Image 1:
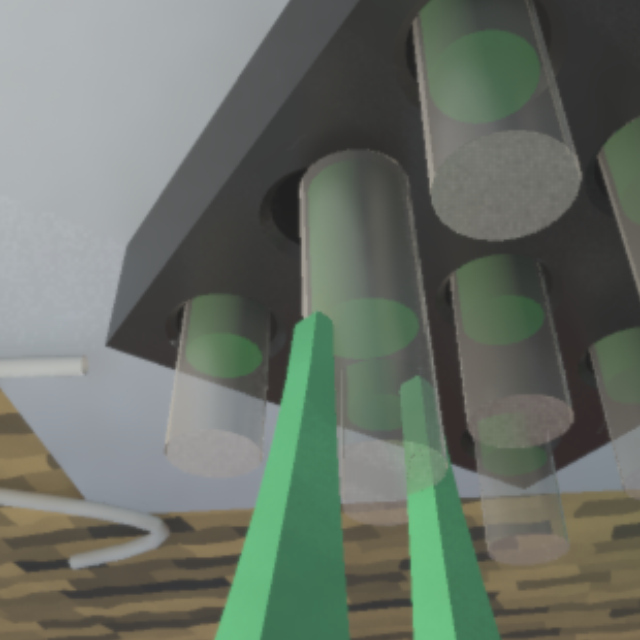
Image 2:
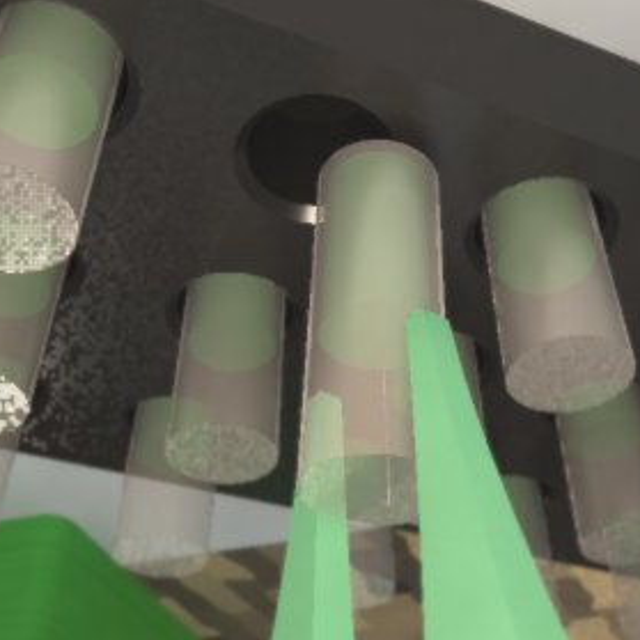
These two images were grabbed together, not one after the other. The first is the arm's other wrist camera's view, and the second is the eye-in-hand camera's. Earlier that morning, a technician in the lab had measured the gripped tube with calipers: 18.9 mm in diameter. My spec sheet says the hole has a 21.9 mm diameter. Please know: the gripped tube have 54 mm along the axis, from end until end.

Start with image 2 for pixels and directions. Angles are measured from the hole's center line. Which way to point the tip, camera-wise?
Away from the camera.
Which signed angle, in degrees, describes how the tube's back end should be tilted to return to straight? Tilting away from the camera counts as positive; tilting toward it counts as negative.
-3°
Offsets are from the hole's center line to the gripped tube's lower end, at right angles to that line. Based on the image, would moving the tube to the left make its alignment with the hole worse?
No
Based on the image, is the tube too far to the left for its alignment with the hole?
No
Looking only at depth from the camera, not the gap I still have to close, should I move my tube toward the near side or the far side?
Toward the near side.
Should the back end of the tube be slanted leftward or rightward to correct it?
It should be slanted rightward.
